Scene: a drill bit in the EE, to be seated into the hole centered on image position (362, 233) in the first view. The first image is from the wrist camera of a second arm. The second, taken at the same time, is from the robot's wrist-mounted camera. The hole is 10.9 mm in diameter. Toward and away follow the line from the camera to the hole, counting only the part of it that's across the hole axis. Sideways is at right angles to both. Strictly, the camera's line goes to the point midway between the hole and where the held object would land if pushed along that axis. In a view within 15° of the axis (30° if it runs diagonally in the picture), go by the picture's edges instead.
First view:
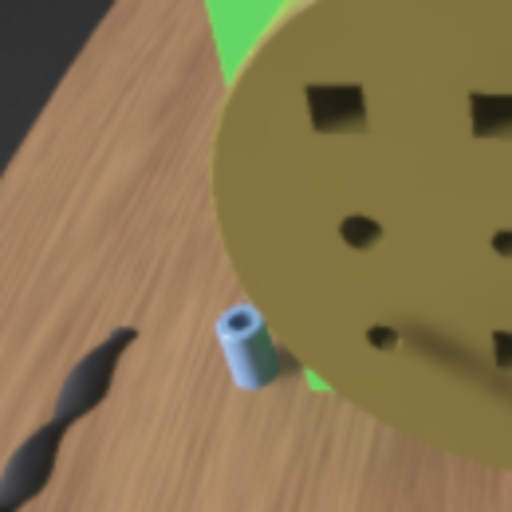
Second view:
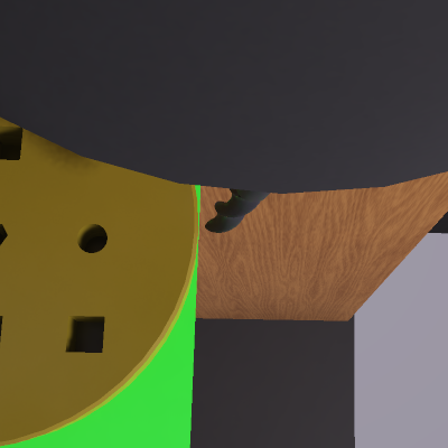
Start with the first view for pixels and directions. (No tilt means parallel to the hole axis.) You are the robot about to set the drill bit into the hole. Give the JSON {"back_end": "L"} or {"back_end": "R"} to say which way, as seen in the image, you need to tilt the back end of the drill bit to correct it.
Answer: {"back_end": "R"}

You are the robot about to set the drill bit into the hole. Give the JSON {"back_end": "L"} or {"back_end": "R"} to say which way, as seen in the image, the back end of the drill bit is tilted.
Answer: {"back_end": "L"}

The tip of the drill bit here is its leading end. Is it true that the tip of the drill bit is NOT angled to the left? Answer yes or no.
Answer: yes

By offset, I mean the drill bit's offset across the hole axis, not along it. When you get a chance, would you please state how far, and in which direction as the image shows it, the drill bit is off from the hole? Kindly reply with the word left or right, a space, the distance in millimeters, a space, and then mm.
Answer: left 37.9 mm
